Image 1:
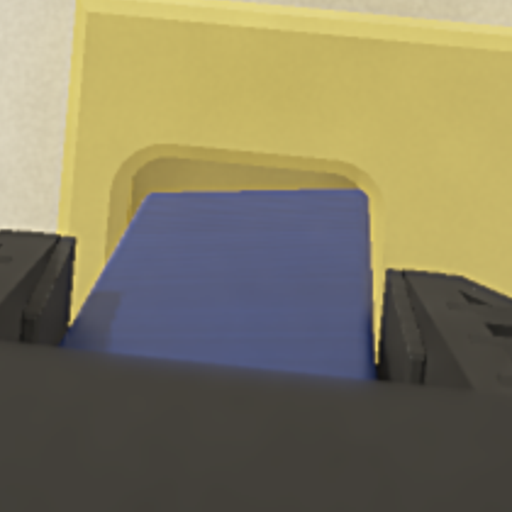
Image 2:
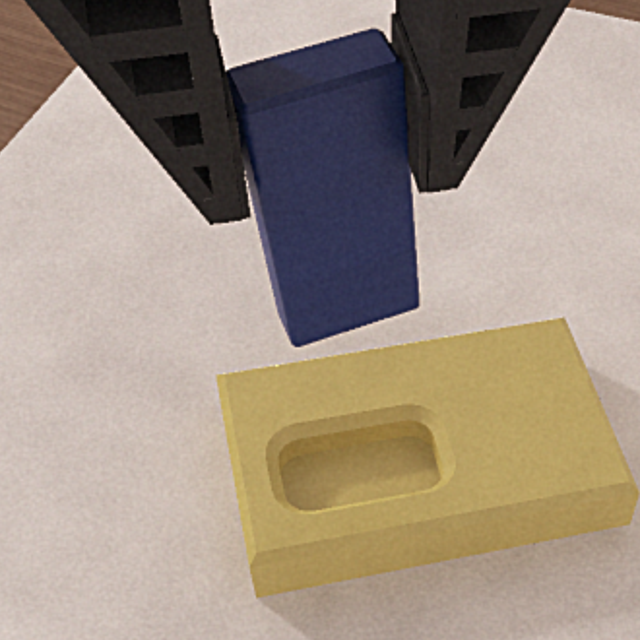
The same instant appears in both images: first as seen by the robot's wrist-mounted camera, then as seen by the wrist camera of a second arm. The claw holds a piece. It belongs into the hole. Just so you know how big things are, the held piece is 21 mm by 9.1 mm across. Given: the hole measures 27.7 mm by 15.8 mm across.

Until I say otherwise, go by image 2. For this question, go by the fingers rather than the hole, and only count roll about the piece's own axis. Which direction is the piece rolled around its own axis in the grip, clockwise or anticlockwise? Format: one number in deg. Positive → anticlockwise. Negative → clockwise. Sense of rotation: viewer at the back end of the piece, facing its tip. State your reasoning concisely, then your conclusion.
Across its tip, its midline runs from (290, 330) to (406, 292)
Square in the fingers, that would run from (288, 324) to (409, 298)
So it's rolled about 8° anticlockwise
Answer: 8

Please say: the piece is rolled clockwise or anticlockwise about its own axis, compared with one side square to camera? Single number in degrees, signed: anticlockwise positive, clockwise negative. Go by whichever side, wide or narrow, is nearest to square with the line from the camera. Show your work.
Across its tip, its midline runs from (290, 330) to (406, 292)
Square to the camera, that would run from (287, 320) to (410, 302)
So it's rolled about 13° anticlockwise
Answer: 13

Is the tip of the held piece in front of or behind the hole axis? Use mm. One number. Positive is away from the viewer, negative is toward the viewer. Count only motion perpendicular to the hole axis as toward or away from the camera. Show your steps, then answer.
Image 2: tip at (349, 311), hole at (360, 457)
Image 1: tip at (257, 235), hole at (244, 236)
Let g be the gap along the axis, d the offset away from image 2's camera, and s the offset to the right in image 2
s ≈ -0.3 mm
In image 2 it looks 22.7 mm out along the axis: 0.61 g + 0.79 d = 22.7
In image 1 it looks -0.2 mm out along the axis: 0.28 g - 0.94 d + 0.18 s = -0.2
Solving: g = 26.7 mm, d = 8.1 mm
Answer: 8.1

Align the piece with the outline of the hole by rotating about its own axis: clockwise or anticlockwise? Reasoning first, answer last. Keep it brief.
Across its tip, its midline runs from (290, 330) to (406, 292)
Matched to the hole, that would run from (288, 324) to (409, 298)
So it's rolled about 8° anticlockwise
Answer: Clockwise

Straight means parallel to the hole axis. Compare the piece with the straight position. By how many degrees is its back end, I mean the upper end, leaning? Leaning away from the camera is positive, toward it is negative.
-2°

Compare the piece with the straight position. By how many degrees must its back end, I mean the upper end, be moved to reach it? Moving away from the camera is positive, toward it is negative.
+2°

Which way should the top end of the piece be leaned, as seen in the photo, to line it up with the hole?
Right

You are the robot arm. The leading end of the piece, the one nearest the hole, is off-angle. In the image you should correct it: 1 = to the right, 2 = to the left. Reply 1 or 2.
2
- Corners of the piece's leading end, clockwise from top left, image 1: (153, 199), (359, 195), (362, 272), (157, 275)
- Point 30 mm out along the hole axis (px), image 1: (239, 329)
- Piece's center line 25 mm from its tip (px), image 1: (231, 338)
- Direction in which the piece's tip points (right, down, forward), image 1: [0.11, -0.08, 0.99]
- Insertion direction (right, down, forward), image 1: [0.05, -0.06, 1.00]
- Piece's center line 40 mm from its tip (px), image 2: (315, 90)
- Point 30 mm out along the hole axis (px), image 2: (352, 334)
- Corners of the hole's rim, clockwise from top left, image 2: (273, 436), (427, 409), (449, 478), (288, 508)
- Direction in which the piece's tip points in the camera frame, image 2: [0.04, 0.52, 0.85]
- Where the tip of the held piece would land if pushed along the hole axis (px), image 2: (356, 421)
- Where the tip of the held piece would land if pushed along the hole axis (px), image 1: (258, 169)

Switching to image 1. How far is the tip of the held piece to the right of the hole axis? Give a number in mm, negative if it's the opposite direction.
1.6

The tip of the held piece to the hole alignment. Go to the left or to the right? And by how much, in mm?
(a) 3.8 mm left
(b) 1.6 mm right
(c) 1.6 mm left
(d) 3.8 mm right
c
